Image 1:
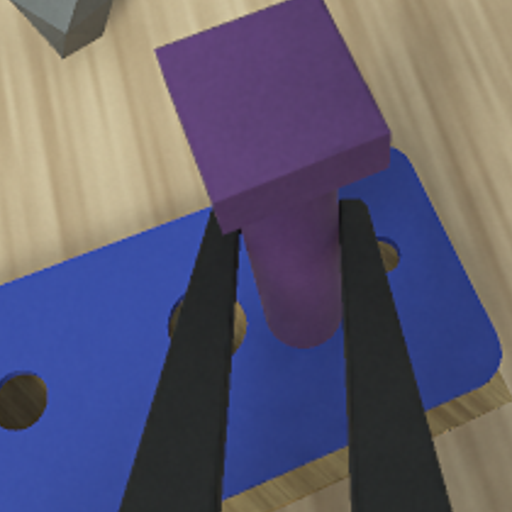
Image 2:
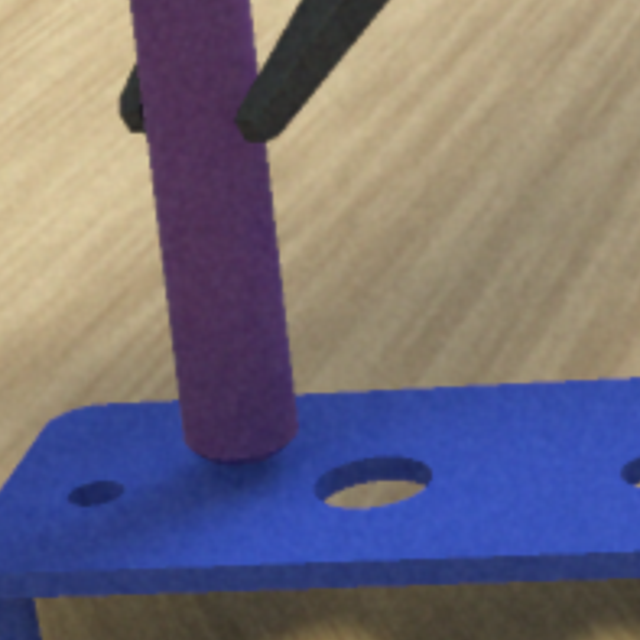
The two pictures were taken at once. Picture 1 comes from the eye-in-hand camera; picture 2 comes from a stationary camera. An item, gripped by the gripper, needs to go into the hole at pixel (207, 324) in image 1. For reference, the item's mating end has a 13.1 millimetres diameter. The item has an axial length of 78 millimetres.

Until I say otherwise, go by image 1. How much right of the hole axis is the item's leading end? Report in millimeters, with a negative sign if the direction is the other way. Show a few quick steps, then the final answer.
Tip at [304, 310], hole at [207, 324]
Gap along the axis ≈ 2.9 mm
Pushed straight in, it lands at [303, 315]
Its miss has a component of 96.4 px right
Scale that way ≈ 5.94 px/mm
Offset = 96.4 / 5.94 = 16.2 mm
So: 16.2
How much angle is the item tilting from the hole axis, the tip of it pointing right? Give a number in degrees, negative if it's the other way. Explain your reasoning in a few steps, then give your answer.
Tip at [304, 310]
50 mm back along its center line: [285, 193]
If it were straight, that would be at [310, 199]
The difference has a component of 25.4 px left
At about 8.02 px/mm, that's 25.4 / 8.02 = 3.2 mm
Its rear end leans asin(3.2 / 50) = 4° that way, so its tip points right
So: 4
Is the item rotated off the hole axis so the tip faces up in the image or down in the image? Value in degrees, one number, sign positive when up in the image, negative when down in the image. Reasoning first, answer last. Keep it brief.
Tip at [304, 310]
50 mm back along its center line: [285, 193]
If it were straight, that would be at [310, 199]
The difference has a component of 6.1 px up in the image
At about 7.61 px/mm, that's 6.1 / 7.61 = 0.8 mm
Its rear end leans asin(0.8 / 50) = 1° that way, so its tip points down in the image
So: -1
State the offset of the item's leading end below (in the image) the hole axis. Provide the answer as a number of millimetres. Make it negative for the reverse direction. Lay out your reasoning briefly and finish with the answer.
Tip at [304, 310], hole at [207, 324]
Gap along the axis ≈ 2.9 mm
Pushed straight in, it lands at [303, 315]
Its miss has a component of 8.9 px up in the image
Scale that way ≈ 6.03 px/mm
Offset = 8.9 / 6.03 = 1.5 mm
So: -1.5
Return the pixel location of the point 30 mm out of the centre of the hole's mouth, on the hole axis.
[193, 268]
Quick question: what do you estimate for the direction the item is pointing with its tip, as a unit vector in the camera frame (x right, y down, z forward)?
[0.06, 0.55, 0.83]
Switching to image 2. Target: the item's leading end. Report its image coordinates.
[242, 445]
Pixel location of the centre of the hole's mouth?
[372, 481]
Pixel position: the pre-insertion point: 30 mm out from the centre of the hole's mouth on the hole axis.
[333, 226]
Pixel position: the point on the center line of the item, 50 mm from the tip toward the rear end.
[193, 27]
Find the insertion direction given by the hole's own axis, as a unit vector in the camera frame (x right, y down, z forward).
[0.15, 0.96, 0.23]
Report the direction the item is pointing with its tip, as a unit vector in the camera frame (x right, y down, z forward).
[0.11, 0.95, 0.28]
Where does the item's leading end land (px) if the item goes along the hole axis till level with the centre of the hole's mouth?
[246, 469]
